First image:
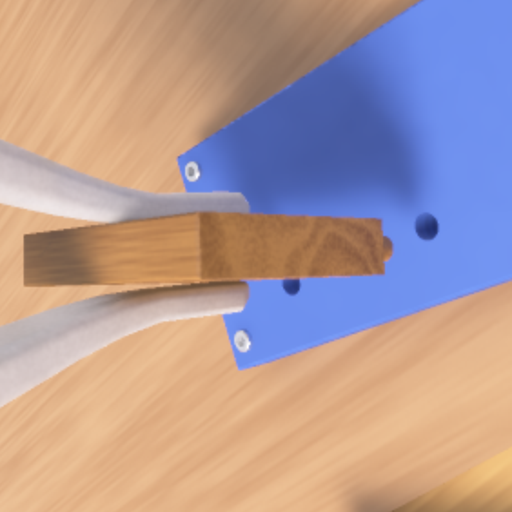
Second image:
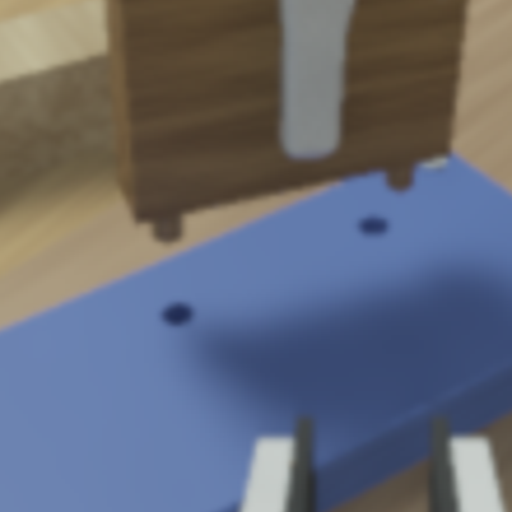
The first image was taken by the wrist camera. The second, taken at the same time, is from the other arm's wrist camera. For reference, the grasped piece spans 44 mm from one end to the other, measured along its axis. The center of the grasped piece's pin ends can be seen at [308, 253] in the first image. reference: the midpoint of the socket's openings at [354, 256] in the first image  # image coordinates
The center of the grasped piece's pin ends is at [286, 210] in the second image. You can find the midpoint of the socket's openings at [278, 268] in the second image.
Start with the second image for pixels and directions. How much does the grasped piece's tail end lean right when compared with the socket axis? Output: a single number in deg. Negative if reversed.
+3.1
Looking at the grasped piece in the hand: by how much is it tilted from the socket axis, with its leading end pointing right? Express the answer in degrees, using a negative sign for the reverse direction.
-3.1
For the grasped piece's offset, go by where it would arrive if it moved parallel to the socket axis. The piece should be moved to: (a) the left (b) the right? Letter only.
a
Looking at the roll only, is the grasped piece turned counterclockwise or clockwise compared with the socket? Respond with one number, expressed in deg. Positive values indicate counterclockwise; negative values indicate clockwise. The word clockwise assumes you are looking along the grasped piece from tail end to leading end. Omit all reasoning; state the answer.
-14.9
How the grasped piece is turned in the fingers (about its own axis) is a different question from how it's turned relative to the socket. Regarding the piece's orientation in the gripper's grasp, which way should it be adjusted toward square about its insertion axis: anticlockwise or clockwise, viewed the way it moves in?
Clockwise
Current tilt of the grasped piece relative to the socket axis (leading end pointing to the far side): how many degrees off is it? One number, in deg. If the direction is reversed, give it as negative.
+5.5
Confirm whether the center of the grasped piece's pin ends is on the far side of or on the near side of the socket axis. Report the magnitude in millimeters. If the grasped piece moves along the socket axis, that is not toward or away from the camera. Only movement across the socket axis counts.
near side, 1.4 mm
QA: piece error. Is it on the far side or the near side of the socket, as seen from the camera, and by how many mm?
Near side, 1.4 mm
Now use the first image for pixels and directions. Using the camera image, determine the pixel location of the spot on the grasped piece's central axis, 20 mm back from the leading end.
[223, 253]
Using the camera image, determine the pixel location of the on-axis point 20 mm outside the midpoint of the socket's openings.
[279, 269]
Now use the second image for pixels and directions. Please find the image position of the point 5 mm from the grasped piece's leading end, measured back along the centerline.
[286, 183]
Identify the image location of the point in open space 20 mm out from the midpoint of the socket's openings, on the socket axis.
[272, 153]
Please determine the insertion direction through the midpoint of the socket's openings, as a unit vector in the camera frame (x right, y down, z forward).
[0.00, 0.75, 0.66]
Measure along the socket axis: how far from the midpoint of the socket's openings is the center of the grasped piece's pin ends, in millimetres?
11.3 mm
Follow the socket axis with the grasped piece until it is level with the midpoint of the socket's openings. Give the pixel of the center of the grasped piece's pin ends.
[289, 274]
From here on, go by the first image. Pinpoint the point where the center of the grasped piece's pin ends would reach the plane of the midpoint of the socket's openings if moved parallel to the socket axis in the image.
[348, 247]
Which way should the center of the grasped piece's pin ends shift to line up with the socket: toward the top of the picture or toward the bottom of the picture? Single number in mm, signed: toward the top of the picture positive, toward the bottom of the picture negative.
-1.9
